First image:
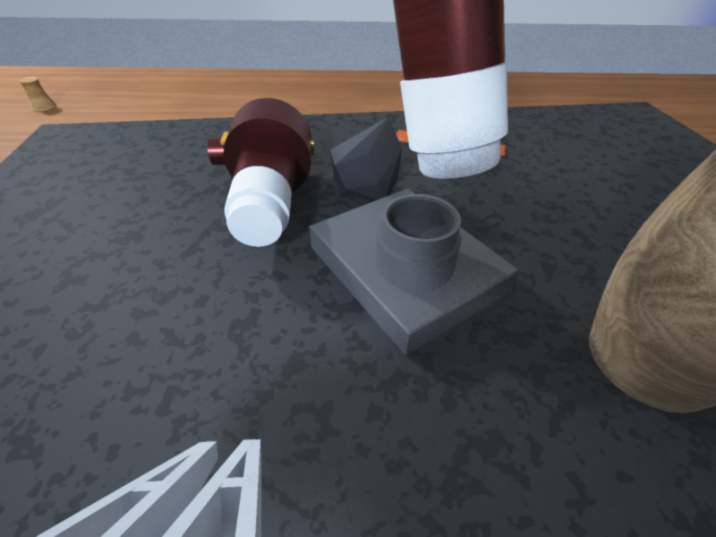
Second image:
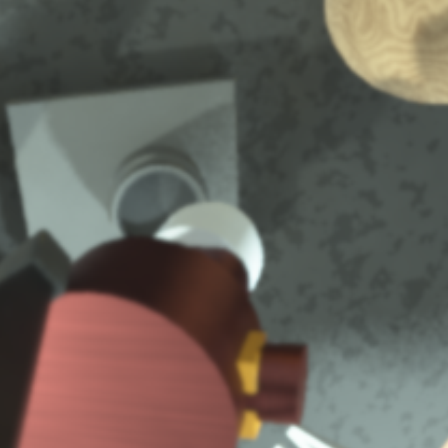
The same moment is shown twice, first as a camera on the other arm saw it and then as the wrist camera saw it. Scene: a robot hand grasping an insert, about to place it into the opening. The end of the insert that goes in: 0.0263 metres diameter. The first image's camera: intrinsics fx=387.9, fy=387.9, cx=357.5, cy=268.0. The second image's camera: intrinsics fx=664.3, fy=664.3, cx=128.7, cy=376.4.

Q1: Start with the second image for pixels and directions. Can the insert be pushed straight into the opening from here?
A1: Not yet. Tilt the insert's back end 20° to the right, pivoting on its tip. Move the insert 1.52 cm to the left and 0.47 cm nearer to the camera. Then guide it straight in.
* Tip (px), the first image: [459, 165]
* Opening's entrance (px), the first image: [421, 216]
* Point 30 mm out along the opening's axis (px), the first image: [431, 149]
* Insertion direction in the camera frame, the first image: [-0.01, 0.71, 0.70]
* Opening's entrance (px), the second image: [159, 214]
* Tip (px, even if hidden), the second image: [215, 244]
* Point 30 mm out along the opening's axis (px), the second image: [162, 240]
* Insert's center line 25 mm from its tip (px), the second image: [194, 277]
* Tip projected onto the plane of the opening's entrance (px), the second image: [205, 215]
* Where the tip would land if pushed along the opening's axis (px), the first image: [443, 238]
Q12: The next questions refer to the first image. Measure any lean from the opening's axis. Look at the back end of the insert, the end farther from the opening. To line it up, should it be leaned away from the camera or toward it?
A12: Toward it
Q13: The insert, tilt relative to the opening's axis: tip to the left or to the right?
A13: Right
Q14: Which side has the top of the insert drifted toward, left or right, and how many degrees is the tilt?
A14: Left, 16°
